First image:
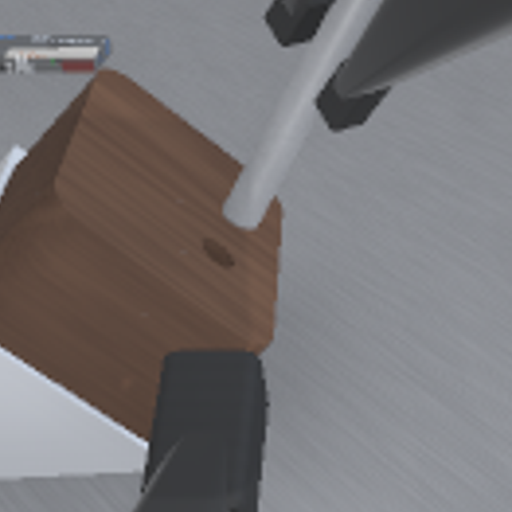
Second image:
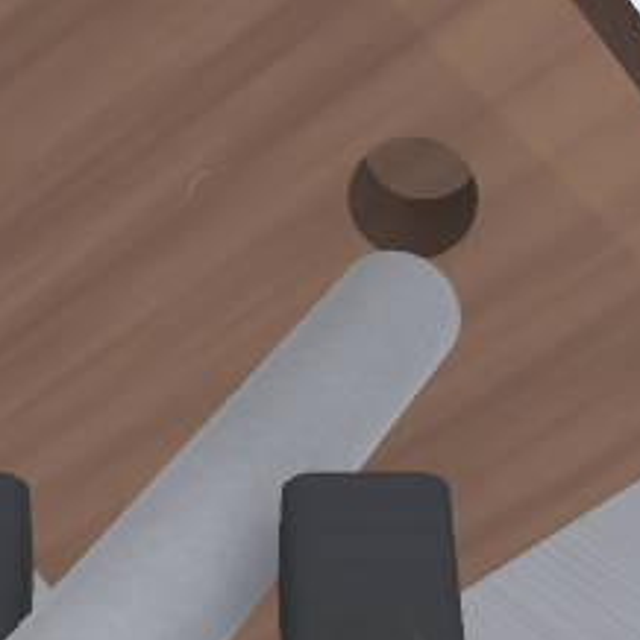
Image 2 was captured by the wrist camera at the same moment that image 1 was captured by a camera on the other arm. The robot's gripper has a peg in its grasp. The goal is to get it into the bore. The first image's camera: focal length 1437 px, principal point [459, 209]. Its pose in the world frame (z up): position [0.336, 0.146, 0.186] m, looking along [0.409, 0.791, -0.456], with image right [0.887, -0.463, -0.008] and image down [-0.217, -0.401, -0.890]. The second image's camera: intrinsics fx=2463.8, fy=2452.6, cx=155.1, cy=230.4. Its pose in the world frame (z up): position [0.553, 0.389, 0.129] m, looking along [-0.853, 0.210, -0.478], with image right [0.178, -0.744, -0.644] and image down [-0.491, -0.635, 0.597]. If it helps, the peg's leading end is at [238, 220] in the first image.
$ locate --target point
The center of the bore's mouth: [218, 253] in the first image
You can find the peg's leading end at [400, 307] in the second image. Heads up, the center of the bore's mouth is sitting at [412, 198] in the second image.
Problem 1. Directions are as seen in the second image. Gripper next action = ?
Swing the peg's rear end 13° right and 6° closer to the camera, pivoting on its tip. Move the peg 4.3 mm closer to the camera. Then guide it straight in.
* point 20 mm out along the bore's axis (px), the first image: [278, 190]
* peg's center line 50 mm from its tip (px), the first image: [349, 15]
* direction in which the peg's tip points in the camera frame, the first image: [-0.49, 0.83, 0.27]
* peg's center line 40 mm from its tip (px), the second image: [162, 590]
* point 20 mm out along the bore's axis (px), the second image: [396, 290]
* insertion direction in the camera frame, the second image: [0.15, -0.29, 0.95]
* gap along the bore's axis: 10.5 mm
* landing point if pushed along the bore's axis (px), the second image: [409, 258]
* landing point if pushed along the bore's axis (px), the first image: [206, 253]
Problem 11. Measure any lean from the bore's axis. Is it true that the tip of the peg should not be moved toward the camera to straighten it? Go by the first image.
Yes
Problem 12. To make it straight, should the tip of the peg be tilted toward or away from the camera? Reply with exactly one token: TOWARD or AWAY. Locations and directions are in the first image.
AWAY
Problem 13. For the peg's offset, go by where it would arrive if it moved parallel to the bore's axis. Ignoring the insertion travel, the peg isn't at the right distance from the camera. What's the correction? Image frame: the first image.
Move it farther from the camera.
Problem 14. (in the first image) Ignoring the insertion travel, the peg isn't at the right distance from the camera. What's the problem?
It's too close to the camera.
